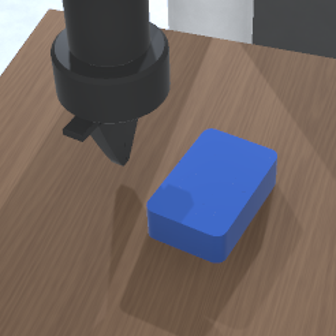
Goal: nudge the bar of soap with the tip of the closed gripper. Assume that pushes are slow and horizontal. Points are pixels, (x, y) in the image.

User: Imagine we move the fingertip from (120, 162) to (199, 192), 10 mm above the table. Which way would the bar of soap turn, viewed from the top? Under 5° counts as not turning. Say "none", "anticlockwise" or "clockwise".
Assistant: none
